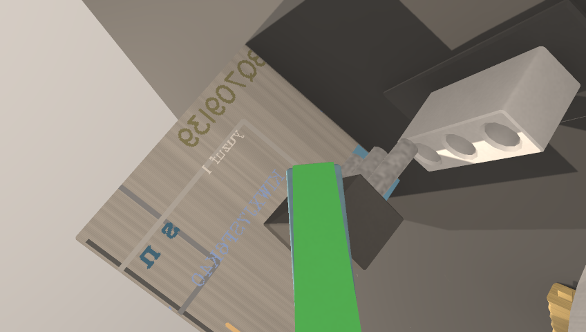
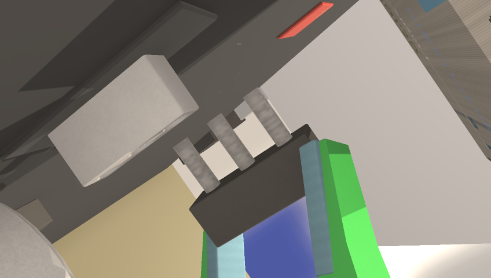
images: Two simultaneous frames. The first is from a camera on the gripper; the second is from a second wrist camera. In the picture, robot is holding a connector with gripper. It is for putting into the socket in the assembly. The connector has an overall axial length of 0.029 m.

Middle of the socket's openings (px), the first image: (459, 147)
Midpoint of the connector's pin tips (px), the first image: (381, 153)
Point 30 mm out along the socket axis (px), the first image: (384, 263)
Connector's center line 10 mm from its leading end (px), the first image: (356, 183)
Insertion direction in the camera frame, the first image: [0.58, -0.76, 0.29]
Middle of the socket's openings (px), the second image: (141, 148)
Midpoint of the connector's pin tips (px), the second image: (214, 118)
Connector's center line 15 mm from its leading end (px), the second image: (246, 163)
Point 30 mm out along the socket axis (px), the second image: (206, 242)
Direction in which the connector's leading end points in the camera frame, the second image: [-0.58, -0.81, -0.09]
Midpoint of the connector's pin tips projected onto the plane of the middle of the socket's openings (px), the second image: (205, 105)
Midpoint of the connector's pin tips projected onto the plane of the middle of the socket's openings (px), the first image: (390, 140)
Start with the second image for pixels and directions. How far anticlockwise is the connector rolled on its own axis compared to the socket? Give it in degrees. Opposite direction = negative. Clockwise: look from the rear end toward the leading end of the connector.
0
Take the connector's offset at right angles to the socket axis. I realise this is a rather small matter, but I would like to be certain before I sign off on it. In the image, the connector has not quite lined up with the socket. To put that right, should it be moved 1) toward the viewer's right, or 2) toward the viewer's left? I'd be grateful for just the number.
2
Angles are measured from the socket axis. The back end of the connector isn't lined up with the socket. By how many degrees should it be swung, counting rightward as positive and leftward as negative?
-2°
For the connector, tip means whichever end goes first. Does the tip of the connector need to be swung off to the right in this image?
Yes.
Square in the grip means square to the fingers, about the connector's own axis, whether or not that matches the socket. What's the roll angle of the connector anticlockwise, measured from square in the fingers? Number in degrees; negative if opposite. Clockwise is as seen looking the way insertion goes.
-30
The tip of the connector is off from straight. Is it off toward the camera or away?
toward
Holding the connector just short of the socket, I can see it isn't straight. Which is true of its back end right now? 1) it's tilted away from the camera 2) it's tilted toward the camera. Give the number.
1
